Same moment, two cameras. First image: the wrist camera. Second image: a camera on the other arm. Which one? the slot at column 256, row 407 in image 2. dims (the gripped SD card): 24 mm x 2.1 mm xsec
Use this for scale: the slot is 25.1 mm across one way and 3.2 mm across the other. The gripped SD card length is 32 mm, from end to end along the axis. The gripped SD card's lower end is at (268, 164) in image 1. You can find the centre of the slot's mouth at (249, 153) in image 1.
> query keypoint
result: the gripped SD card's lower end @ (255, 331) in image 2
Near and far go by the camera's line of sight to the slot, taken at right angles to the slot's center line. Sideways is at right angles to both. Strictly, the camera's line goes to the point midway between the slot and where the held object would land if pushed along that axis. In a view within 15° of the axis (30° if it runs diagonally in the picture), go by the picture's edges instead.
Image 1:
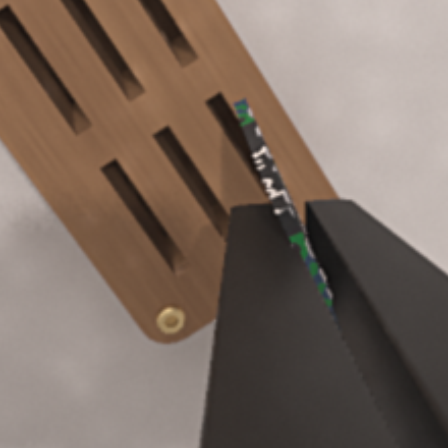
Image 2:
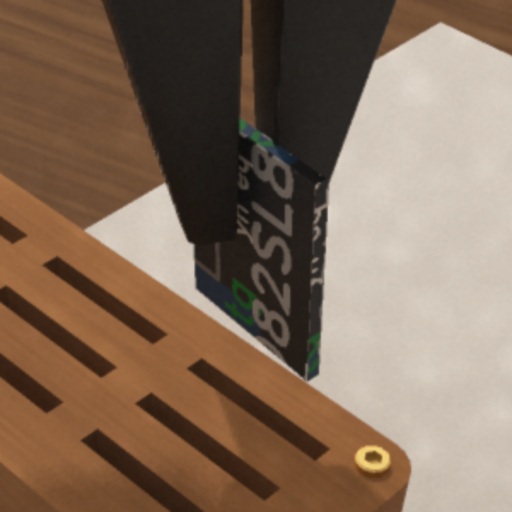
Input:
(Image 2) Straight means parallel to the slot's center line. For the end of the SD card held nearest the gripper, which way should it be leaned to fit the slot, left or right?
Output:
right
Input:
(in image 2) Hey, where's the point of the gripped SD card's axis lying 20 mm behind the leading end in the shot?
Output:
(255, 215)
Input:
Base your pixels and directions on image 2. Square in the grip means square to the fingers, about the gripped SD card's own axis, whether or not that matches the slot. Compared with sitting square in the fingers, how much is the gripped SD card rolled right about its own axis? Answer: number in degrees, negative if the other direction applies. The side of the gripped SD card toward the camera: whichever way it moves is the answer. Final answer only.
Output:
23
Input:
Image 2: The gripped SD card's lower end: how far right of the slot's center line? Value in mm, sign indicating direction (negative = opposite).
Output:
-1.1
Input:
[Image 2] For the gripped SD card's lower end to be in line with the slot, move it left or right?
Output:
Right
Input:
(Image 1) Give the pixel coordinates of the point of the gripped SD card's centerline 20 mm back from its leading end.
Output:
(297, 234)
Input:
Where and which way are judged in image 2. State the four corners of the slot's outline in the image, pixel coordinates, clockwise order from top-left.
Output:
(186, 368), (201, 358), (330, 448), (315, 461)
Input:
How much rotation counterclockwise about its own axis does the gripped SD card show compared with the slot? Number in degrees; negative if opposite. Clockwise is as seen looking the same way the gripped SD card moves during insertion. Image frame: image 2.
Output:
-7
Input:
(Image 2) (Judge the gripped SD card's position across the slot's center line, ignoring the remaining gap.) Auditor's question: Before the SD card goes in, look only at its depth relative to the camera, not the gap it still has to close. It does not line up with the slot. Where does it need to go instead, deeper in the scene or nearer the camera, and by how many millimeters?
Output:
Nearer the camera, 3.6 mm
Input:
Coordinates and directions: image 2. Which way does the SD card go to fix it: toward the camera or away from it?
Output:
Toward the camera, 3.6 mm.
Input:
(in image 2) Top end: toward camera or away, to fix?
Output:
away
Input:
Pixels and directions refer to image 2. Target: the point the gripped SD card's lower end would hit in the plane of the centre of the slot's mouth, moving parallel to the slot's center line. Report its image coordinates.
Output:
(250, 389)
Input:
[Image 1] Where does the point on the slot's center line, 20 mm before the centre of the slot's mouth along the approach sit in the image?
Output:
(282, 214)
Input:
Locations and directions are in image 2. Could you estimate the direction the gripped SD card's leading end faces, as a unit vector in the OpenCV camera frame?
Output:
[0.01, 0.65, 0.76]
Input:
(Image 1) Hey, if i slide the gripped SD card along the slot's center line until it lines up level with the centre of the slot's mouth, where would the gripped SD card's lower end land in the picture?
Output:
(250, 132)
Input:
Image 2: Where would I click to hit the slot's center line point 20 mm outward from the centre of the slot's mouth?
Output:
(265, 301)
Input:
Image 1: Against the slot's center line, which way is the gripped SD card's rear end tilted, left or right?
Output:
Left
